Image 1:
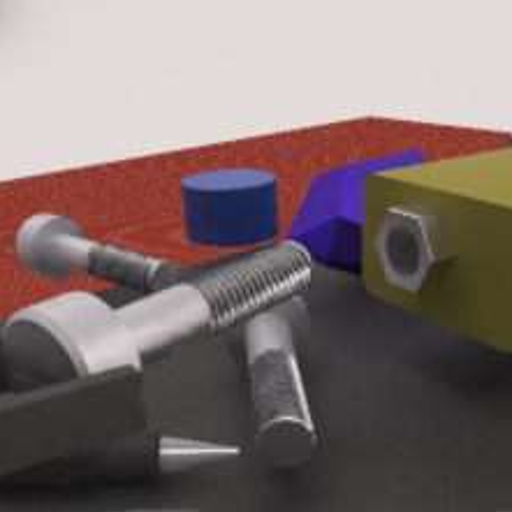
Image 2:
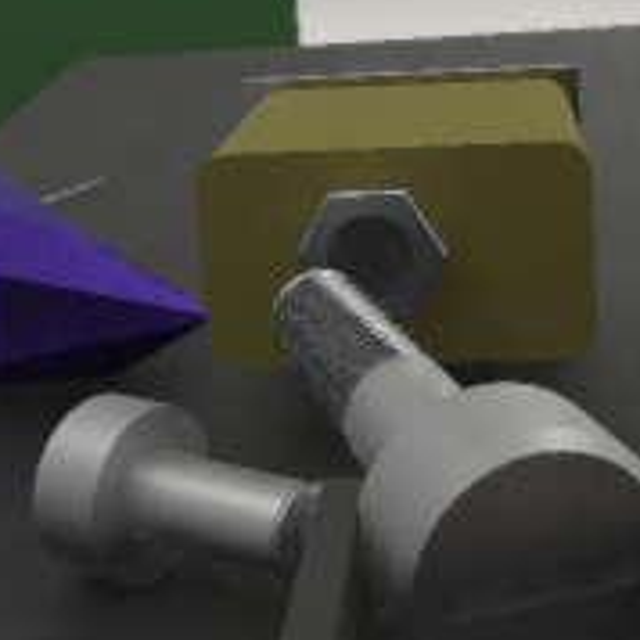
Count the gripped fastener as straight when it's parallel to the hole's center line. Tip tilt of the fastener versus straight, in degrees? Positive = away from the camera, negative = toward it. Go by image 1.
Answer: +19.5°
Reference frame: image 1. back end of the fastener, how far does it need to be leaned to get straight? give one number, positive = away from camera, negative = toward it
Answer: +19.5°
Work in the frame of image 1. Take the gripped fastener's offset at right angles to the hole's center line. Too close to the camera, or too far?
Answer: Too far.
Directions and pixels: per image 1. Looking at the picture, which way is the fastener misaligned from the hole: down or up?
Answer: Up
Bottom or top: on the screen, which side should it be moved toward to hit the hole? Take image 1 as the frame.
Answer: bottom
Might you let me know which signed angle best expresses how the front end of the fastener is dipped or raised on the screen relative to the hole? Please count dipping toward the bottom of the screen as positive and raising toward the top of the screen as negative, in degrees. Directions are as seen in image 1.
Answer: -6.8°
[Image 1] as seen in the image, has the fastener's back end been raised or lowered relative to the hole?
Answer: it's been lowered.
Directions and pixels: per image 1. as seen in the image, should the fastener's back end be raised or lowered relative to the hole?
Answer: it should be raised.
